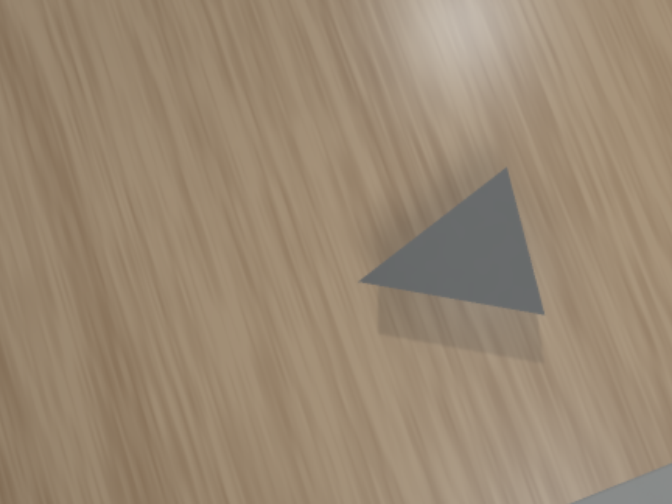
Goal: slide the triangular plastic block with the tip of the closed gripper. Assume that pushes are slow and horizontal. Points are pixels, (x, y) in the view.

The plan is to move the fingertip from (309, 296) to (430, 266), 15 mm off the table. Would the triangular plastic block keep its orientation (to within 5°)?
Yes.
